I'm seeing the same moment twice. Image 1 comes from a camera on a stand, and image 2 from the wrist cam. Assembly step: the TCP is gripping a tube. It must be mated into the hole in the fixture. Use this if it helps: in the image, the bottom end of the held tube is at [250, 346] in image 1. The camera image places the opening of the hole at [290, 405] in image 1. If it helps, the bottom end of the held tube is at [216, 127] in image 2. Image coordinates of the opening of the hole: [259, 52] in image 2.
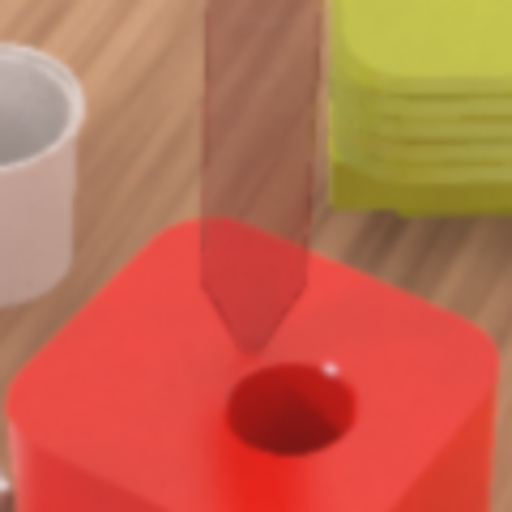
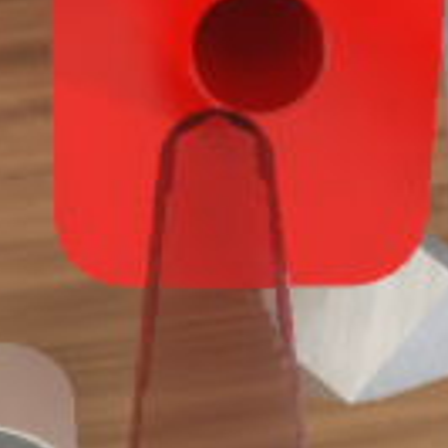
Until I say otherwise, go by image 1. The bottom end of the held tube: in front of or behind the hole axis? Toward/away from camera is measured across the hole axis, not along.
Behind

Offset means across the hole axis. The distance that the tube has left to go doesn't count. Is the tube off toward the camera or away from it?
away

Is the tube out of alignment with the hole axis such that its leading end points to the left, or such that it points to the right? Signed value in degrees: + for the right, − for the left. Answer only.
-3

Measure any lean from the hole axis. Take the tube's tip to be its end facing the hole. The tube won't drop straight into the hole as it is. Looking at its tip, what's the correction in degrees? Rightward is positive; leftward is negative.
+3°
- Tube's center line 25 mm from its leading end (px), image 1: [255, 233]
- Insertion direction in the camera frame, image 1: [0.00, 0.70, 0.72]
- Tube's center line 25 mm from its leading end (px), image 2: [216, 187]
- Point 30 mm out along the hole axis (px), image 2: [275, 121]
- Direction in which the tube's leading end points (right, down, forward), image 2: [-0.06, -0.25, 0.97]
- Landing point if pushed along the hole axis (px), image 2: [215, 123]
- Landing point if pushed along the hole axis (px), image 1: [250, 353]
